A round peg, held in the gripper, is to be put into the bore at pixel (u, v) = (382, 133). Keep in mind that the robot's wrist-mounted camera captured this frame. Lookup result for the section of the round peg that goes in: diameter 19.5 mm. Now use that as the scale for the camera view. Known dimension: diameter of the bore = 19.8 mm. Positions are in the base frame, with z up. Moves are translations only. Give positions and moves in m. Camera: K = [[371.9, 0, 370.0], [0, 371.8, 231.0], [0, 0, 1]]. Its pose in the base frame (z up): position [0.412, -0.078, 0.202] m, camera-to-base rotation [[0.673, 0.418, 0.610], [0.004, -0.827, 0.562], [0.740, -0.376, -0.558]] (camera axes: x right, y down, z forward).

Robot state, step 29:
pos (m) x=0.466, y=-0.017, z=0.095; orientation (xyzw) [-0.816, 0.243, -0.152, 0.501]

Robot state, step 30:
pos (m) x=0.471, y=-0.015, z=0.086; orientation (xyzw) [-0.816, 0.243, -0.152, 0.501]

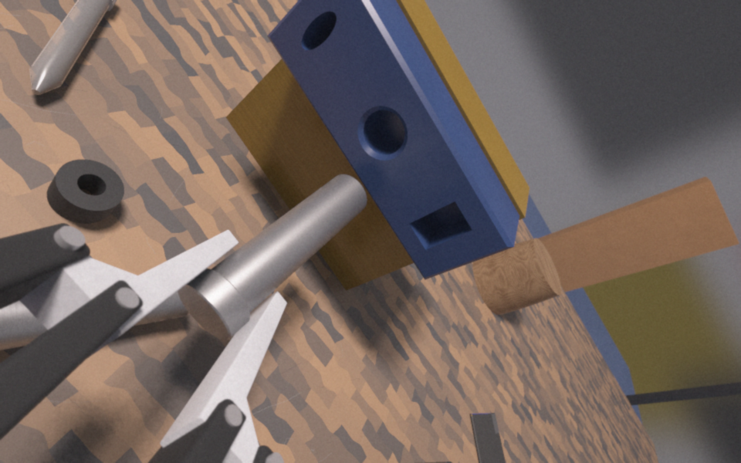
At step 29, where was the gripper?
x=0.466, y=-0.017, z=0.095
